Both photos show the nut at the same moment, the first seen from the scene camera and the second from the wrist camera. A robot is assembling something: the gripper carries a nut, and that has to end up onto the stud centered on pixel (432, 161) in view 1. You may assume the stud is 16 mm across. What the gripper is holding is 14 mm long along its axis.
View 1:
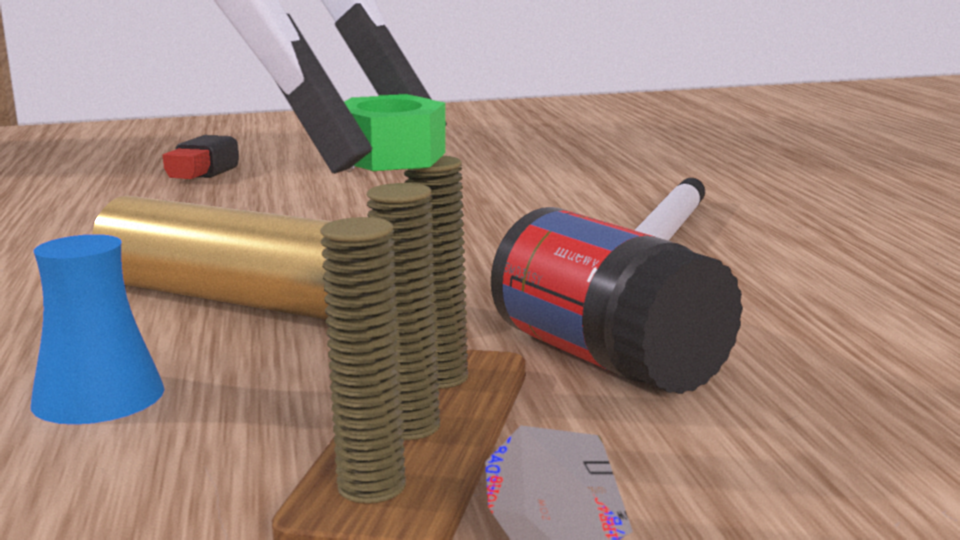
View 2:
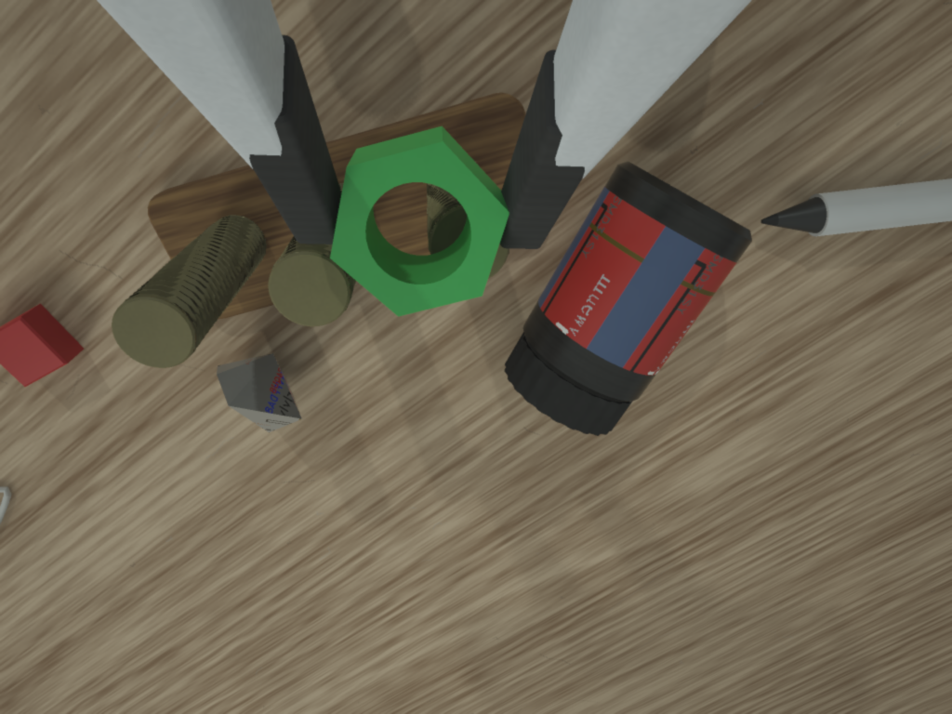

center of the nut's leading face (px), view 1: (390, 157)
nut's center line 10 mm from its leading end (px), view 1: (389, 119)
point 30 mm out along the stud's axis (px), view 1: (428, 45)
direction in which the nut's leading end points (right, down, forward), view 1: [-0.01, 0.94, 0.34]
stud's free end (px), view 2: (469, 246)
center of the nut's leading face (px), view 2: (420, 210)
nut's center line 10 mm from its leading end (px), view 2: (419, 228)
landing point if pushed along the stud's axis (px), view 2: (420, 207)
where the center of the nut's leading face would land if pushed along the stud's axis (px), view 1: (390, 165)
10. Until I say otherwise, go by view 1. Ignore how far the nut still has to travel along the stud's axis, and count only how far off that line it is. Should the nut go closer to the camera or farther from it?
Farther
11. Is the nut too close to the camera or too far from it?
Too close
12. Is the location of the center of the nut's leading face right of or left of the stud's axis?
left
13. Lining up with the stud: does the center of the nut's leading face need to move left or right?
right
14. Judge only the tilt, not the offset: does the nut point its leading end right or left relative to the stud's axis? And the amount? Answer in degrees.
left, 1.6°
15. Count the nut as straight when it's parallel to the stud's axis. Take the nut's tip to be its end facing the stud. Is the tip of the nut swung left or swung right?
It's swung left.
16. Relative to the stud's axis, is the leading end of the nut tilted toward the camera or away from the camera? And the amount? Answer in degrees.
away, 2.3°
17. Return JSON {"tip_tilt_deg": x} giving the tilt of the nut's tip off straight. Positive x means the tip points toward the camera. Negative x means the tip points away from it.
{"tip_tilt_deg": -2.3}
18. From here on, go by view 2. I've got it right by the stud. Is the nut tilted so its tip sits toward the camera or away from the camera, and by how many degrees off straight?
Tip toward the camera, 2.4°
